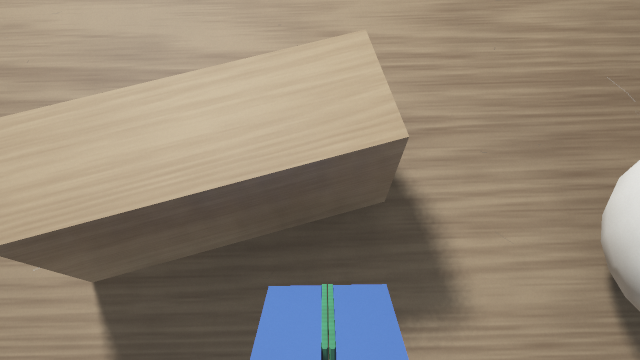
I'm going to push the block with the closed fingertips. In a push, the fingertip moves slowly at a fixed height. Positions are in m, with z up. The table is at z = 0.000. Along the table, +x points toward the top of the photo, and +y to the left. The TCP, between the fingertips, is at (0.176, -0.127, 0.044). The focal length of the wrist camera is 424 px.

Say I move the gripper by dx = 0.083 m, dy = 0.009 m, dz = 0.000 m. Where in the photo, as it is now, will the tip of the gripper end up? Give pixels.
(301, 60)

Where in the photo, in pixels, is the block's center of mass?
(215, 168)

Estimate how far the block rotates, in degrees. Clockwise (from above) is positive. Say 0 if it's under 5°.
-42

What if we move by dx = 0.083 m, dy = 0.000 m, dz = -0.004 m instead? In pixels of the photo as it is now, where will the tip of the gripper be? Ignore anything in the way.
(326, 66)

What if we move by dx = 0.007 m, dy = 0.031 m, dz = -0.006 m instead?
(219, 291)

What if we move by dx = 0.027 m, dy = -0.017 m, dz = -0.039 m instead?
(373, 248)

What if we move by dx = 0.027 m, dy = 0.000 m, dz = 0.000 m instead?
(327, 219)
